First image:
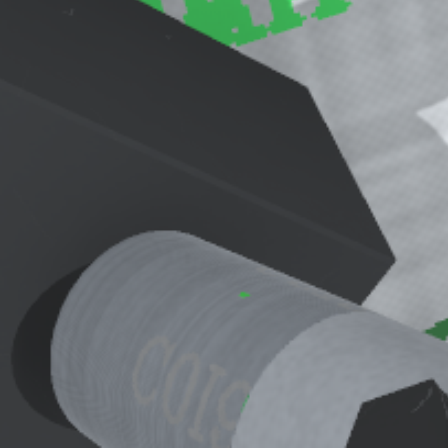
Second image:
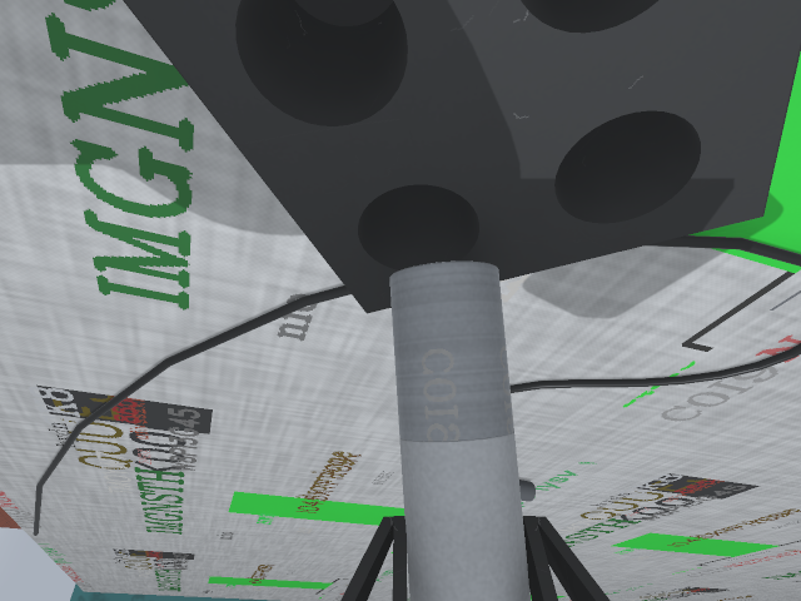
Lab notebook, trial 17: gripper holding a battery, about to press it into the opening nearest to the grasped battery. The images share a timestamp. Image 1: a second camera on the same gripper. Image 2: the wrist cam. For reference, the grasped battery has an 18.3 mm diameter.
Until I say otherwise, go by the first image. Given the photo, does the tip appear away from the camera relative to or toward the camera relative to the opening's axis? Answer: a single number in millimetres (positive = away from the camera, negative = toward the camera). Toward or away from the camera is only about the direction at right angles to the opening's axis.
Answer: -5.4
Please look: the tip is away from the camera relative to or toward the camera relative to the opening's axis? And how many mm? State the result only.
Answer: toward, 5.4 mm
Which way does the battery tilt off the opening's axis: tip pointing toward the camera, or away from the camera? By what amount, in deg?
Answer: away, 17°
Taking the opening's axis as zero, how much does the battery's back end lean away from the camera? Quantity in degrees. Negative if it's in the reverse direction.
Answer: -17
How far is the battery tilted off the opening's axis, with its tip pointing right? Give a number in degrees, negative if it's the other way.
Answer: -24
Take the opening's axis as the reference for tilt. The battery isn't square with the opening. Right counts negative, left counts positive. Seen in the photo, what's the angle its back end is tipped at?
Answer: -24°
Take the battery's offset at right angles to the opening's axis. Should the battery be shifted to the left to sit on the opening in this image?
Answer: Yes
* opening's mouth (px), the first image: (128, 345)
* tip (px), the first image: (147, 336)
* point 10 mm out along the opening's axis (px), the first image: (145, 426)
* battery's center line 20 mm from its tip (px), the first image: (283, 413)
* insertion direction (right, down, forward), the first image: [-0.28, -0.40, 0.87]
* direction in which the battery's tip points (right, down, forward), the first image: [-0.61, -0.03, 0.79]
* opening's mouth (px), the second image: (418, 232)
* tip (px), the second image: (443, 272)
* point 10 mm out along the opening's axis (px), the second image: (419, 277)
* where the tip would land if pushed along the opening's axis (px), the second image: (441, 248)
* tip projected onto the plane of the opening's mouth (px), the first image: (137, 294)
